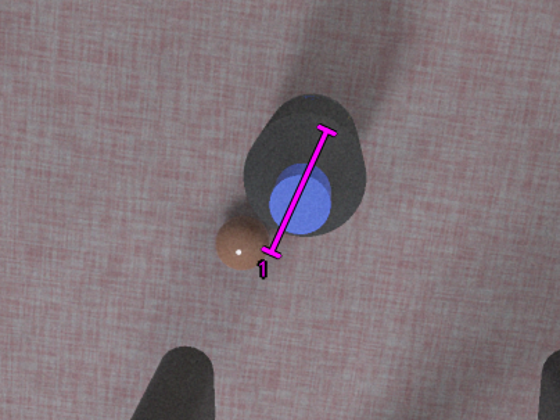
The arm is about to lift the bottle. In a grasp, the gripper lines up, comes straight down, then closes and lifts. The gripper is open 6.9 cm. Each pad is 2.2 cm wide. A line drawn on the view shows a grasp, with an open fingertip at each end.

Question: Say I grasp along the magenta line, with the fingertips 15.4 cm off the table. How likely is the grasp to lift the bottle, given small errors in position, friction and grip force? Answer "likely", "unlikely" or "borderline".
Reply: likely
